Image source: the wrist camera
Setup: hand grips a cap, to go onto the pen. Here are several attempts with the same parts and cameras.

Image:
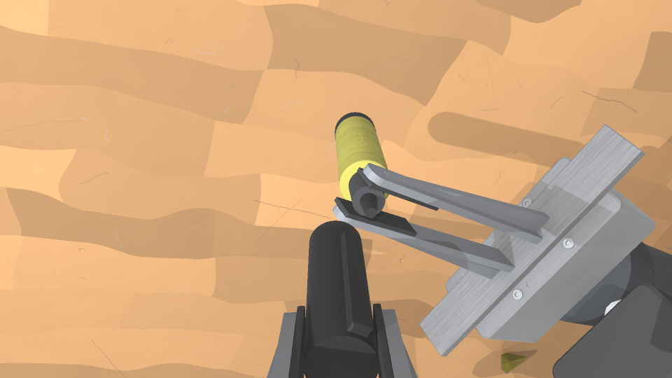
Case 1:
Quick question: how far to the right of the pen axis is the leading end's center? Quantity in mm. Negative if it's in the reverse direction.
-12
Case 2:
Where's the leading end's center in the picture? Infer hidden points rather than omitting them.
(335, 243)
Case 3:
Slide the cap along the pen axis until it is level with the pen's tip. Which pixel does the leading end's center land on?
(334, 215)
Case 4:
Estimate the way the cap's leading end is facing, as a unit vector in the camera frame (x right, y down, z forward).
[-0.02, -0.37, 0.93]

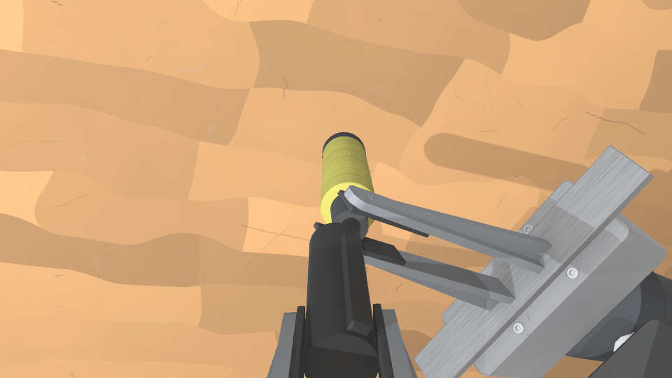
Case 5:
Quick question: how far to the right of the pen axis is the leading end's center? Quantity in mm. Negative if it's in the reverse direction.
-5
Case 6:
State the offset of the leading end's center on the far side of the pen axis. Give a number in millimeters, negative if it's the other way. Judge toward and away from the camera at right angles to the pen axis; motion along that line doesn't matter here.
1
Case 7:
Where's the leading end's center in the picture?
(335, 245)
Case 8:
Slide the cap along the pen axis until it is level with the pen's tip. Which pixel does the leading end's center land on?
(335, 243)
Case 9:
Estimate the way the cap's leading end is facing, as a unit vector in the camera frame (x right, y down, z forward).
[-0.02, -0.36, 0.93]

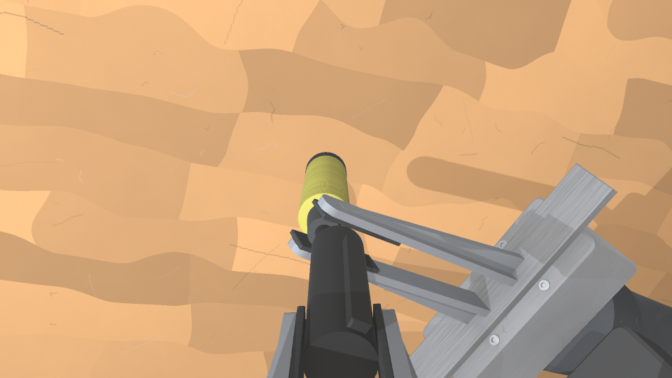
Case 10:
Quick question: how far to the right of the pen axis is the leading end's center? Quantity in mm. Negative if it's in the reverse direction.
4
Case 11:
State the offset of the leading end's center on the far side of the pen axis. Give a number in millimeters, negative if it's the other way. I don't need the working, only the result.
-3
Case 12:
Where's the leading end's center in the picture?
(337, 249)
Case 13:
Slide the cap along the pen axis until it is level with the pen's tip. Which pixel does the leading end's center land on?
(337, 234)
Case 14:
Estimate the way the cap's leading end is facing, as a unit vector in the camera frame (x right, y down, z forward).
[-0.01, -0.33, 0.94]

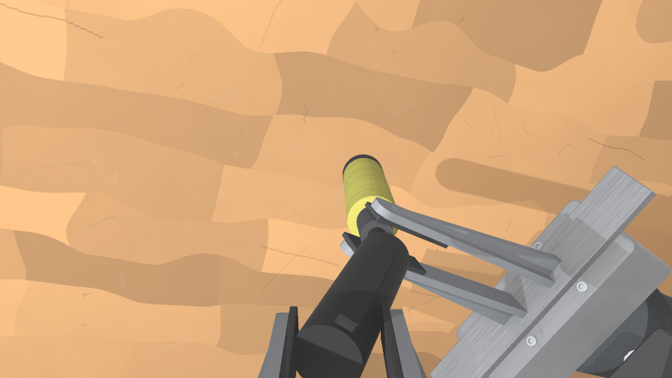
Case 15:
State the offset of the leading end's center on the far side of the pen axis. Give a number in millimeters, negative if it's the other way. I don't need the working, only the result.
-3
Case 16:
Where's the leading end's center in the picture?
(383, 256)
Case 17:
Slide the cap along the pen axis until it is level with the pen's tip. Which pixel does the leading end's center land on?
(379, 237)
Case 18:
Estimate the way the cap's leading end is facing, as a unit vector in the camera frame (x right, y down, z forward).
[0.30, -0.27, 0.92]

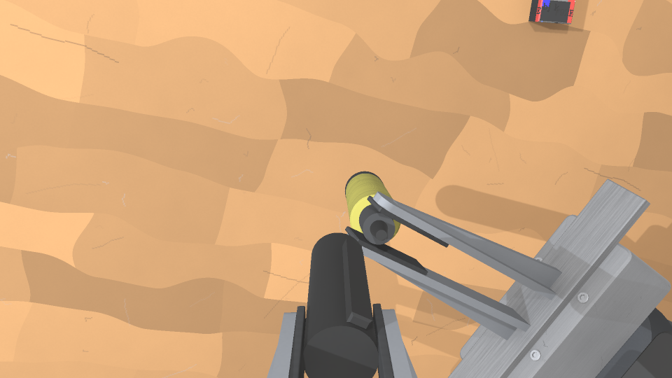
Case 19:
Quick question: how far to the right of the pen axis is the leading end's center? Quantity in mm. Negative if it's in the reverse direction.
-15
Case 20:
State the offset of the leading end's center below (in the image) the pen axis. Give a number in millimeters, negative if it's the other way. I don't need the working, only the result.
2
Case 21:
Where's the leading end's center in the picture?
(337, 256)
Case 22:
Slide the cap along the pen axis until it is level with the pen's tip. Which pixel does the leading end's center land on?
(336, 240)
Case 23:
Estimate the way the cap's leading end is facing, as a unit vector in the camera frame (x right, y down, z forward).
[-0.01, -0.27, 0.96]

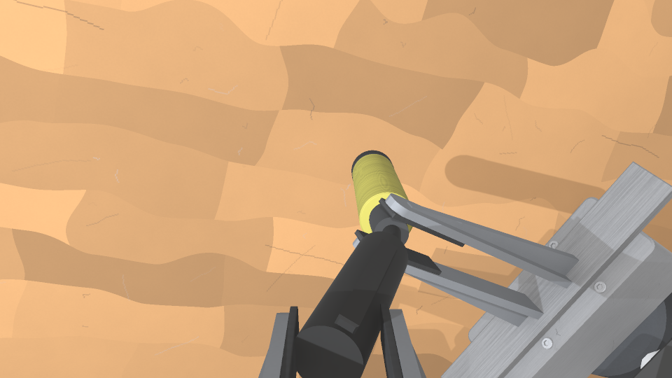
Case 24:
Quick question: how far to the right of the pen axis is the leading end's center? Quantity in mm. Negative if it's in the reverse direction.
-4
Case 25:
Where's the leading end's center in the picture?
(382, 255)
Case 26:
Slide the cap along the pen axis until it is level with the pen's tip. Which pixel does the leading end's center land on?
(380, 246)
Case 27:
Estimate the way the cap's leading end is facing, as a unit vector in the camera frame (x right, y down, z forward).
[0.29, -0.28, 0.92]

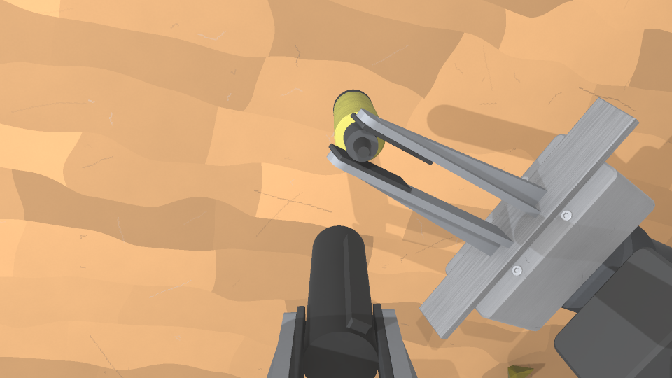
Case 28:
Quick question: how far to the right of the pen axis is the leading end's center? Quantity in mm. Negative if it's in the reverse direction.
-11
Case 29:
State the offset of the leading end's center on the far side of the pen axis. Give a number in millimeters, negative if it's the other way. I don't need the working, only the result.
21
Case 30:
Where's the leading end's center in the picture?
(338, 249)
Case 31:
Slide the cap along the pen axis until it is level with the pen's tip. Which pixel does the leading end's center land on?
(337, 217)
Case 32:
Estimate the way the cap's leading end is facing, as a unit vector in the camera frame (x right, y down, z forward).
[0.00, -0.33, 0.94]

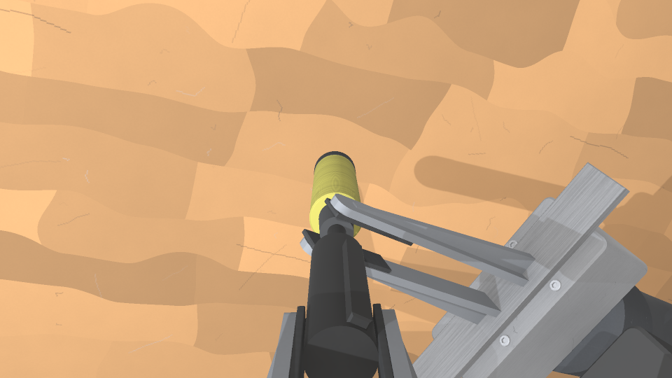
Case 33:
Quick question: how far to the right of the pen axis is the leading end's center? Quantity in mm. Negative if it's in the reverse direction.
0
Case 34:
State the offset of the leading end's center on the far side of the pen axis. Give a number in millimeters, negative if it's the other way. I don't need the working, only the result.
0
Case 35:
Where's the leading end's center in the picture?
(337, 256)
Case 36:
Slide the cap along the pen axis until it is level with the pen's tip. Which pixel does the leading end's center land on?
(337, 243)
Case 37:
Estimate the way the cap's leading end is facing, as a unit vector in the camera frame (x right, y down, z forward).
[-0.01, -0.27, 0.96]
